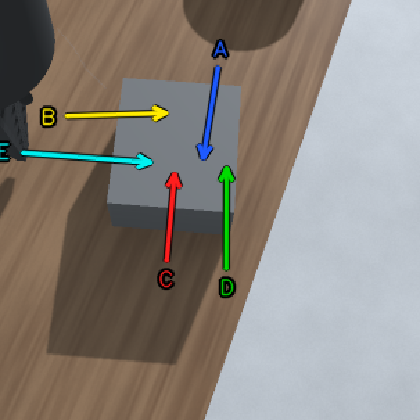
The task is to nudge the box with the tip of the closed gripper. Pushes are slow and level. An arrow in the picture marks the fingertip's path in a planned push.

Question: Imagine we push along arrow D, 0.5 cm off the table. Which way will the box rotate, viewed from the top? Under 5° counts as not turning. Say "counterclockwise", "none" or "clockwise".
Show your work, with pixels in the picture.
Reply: The push goes from (226, 268) to (226, 168).
In the picture, it goes mostly up.
The center of mass is at (176, 156). Projected to the push's height, it's at (176, 164).
The push's line passes right of the center of mass.
Pushing up, right of the center of mass, turns it counterclockwise.
Answer: counterclockwise
